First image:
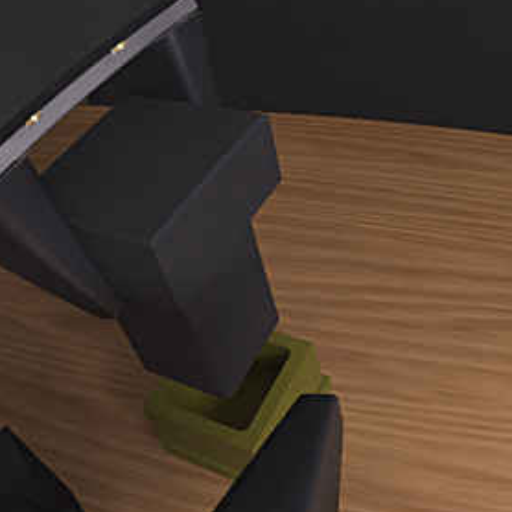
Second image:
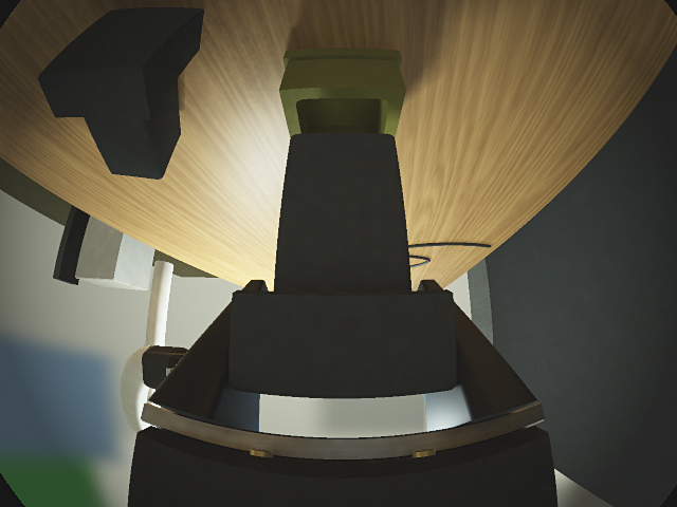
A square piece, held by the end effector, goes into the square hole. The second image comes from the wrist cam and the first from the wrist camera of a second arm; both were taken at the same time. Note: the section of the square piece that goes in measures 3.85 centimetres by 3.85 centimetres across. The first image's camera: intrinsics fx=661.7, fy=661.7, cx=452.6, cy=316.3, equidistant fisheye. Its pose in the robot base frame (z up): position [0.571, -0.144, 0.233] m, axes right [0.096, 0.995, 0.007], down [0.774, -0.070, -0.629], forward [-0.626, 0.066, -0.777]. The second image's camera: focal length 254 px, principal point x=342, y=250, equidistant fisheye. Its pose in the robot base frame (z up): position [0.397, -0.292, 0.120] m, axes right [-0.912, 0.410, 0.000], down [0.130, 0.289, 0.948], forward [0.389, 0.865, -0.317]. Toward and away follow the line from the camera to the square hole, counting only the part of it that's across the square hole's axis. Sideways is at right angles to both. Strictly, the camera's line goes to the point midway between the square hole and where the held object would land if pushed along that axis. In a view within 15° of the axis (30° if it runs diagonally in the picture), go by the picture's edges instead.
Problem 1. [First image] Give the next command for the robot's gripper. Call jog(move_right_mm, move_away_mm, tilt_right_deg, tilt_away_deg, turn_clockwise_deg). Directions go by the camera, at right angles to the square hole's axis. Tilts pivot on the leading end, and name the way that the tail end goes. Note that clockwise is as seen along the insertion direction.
jog(0.0, 0.0, 0, 0, 0)
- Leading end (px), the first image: x=211, y=341
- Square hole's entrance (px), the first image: x=226, y=375
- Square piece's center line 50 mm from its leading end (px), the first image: x=167, y=239
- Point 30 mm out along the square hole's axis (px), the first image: x=203, y=325
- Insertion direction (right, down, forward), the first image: [-0.01, 0.63, 0.78]
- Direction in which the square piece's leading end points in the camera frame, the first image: [-0.01, 0.63, 0.78]
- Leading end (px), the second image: x=342, y=165
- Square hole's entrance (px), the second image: x=342, y=130
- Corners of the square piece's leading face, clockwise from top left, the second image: x=288, y=134, x=396, y=134, x=382, y=189, x=302, y=190
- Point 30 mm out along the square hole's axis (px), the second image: x=342, y=183
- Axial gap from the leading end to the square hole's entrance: 21 mm
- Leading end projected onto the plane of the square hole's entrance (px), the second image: x=342, y=130
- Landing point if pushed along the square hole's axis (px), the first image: x=226, y=375
